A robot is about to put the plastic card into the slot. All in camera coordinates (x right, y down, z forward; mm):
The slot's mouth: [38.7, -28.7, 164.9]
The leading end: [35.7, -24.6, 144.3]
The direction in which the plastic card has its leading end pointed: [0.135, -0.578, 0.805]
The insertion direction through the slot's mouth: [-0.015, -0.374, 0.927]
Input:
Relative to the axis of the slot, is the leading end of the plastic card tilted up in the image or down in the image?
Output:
Up
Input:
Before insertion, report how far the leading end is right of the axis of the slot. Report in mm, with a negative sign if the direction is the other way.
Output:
-3.3
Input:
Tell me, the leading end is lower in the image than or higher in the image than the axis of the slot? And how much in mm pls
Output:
3.9 mm higher
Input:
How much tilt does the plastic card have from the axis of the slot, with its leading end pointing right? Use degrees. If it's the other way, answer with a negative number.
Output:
9
